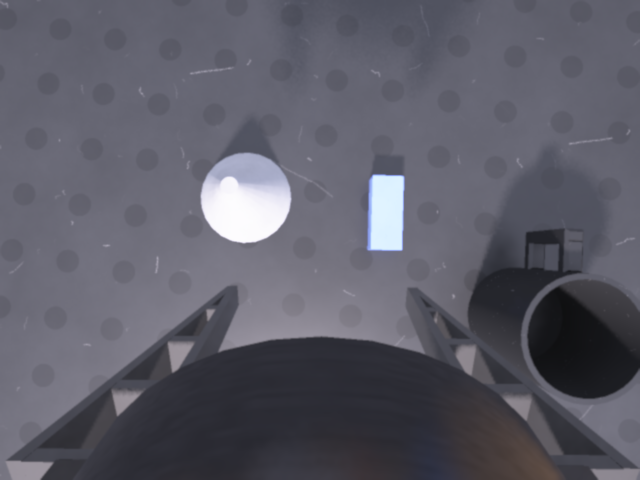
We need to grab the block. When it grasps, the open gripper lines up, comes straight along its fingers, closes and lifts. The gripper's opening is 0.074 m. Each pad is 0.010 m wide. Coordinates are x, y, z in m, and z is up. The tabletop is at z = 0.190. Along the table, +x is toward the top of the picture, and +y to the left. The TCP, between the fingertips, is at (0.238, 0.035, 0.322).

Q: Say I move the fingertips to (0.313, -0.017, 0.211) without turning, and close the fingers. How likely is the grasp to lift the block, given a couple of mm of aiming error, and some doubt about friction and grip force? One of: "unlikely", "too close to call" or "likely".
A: too close to call
